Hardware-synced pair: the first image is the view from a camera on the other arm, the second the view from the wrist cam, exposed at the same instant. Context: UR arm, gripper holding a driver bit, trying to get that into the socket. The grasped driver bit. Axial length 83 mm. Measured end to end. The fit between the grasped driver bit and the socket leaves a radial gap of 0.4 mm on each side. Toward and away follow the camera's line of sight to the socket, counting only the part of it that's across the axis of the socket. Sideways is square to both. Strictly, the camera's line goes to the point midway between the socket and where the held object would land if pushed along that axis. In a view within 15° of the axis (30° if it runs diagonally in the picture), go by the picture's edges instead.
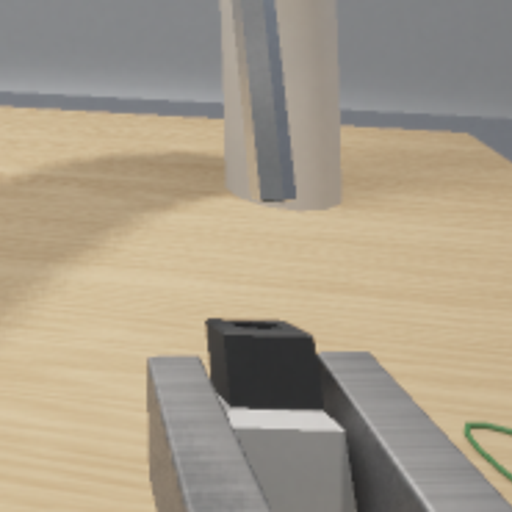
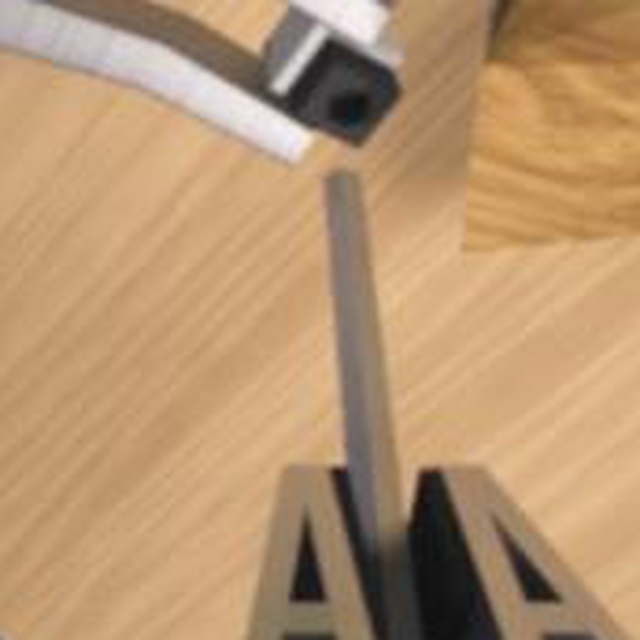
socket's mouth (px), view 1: (256, 325)
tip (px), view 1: (273, 199)
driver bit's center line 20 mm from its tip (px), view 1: (257, 47)
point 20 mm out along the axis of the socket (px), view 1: (236, 160)
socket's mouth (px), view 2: (348, 107)
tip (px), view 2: (342, 183)
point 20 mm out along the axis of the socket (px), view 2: (375, 186)
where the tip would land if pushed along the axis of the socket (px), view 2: (324, 124)
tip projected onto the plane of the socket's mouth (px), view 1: (290, 327)
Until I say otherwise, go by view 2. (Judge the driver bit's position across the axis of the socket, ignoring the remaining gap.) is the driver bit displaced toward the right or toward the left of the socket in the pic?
toward the left
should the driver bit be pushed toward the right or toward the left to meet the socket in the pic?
toward the right
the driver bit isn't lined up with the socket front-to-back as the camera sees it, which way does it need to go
forward, toward the camera
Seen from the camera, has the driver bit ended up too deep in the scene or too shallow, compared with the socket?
Too deep
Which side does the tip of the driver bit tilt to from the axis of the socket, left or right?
right
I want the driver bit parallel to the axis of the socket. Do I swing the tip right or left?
left
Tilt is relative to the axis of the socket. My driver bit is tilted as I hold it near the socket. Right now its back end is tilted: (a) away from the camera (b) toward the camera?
b
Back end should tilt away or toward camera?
away
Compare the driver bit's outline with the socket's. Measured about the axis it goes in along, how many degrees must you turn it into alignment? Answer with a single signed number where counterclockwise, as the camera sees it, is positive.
-12 degrees
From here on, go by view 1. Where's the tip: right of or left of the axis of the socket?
right
